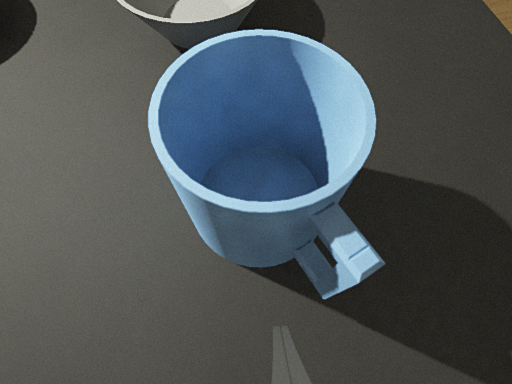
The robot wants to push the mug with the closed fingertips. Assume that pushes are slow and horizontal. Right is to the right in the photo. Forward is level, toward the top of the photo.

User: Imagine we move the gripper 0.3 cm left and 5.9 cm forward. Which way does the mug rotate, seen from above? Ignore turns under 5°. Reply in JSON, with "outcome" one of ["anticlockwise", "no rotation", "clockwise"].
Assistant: {"outcome": "no rotation"}

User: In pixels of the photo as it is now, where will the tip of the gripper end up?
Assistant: (269, 195)

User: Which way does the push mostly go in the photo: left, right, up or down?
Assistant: up

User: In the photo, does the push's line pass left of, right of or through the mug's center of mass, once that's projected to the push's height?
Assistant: Through it

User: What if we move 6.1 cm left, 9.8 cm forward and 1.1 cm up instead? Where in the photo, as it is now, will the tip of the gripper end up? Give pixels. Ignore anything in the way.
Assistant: (147, 110)

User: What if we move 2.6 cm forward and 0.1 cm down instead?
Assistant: (277, 266)

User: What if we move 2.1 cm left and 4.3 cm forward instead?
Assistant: (229, 227)

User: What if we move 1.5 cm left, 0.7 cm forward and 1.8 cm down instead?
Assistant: (241, 320)

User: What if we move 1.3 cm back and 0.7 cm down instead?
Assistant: (280, 373)

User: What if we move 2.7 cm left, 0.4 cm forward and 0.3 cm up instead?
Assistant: (208, 326)
